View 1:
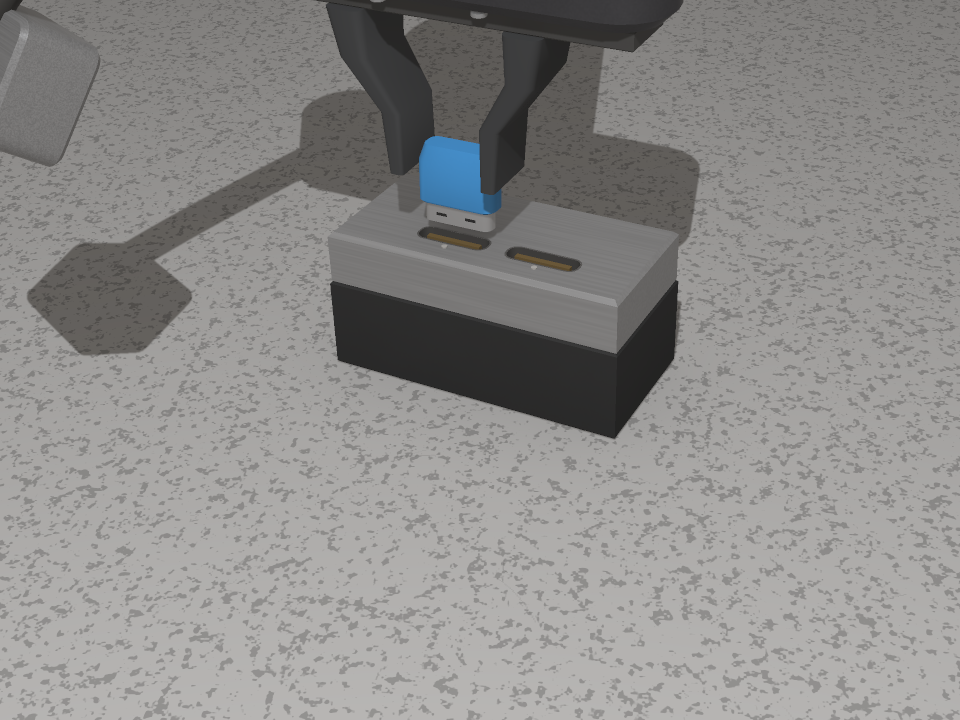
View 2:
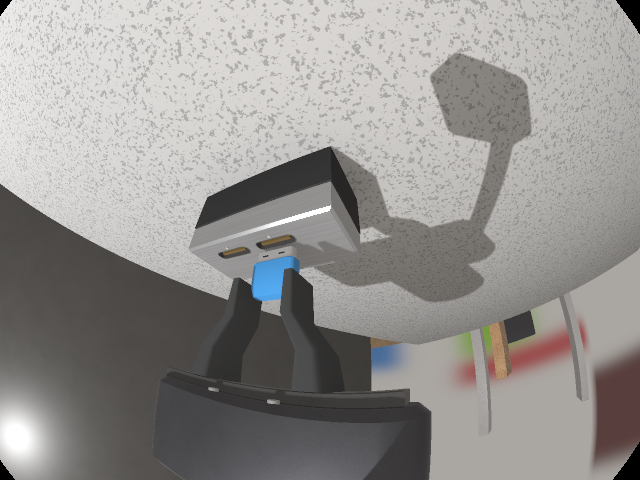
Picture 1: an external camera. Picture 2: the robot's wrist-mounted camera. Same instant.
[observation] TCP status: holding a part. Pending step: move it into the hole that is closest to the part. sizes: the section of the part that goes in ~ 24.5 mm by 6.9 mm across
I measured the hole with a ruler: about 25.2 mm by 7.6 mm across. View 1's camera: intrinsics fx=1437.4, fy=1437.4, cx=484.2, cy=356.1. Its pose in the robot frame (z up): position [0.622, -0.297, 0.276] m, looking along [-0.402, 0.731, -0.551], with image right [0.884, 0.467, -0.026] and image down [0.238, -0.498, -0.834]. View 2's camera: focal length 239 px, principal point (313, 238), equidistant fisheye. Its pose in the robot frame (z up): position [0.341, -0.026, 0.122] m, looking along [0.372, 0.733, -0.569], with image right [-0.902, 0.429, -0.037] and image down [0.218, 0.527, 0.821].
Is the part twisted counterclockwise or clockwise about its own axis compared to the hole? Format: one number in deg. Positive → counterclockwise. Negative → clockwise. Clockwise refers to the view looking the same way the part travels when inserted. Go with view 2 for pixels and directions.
0
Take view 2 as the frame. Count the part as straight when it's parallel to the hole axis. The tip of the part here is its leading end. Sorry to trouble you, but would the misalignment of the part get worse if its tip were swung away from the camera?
No
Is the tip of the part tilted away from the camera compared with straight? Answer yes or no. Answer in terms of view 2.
no
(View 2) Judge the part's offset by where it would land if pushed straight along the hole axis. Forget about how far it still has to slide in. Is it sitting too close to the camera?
No
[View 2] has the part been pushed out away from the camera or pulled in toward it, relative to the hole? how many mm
pushed out away from the camera, 3.6 mm
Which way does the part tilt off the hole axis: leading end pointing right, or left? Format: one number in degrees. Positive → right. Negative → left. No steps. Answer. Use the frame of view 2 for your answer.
-2
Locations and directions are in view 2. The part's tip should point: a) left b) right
b
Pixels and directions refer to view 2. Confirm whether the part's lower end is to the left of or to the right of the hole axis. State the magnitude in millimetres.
right, 1.9 mm
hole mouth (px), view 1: (454, 238)
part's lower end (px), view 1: (461, 222)
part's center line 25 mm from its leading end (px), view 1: (459, 152)
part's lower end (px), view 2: (277, 252)
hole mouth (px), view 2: (275, 242)
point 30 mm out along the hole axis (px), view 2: (268, 291)
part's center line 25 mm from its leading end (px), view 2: (273, 293)
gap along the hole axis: 4.1 mm
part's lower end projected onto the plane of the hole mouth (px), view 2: (278, 246)
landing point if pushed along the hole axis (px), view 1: (461, 233)
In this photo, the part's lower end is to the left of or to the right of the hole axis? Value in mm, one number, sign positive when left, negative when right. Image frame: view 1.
-2.5
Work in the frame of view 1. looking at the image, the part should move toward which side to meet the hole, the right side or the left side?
the left side
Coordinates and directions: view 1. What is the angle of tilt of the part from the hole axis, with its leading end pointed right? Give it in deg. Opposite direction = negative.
-1
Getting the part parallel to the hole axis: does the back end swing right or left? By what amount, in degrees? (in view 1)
left, 1 degree
